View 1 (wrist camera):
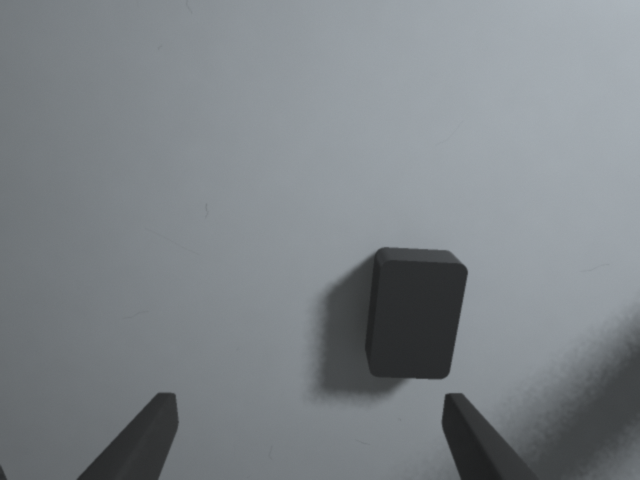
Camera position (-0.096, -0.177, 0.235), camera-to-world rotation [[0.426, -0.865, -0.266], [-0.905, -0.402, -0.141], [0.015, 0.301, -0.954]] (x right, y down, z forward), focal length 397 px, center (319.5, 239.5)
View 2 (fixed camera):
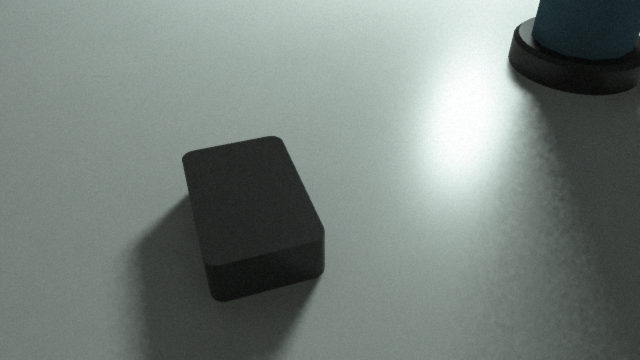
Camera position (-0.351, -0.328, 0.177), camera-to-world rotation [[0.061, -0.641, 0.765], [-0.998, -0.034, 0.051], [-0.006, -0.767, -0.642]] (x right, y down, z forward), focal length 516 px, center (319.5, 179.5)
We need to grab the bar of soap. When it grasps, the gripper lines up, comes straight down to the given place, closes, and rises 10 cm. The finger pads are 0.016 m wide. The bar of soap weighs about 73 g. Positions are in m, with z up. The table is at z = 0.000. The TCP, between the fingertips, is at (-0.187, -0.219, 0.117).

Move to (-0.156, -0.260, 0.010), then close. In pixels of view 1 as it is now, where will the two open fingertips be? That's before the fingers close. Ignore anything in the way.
(316, 269) and (472, 270)

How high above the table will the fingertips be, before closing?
0.010 m

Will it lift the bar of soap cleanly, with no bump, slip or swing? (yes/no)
yes

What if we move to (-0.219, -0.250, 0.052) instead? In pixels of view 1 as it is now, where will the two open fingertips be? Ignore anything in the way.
(251, 388) and (425, 389)

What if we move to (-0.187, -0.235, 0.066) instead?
(245, 346) and (440, 346)

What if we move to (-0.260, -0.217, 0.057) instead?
(166, 430) and (339, 430)
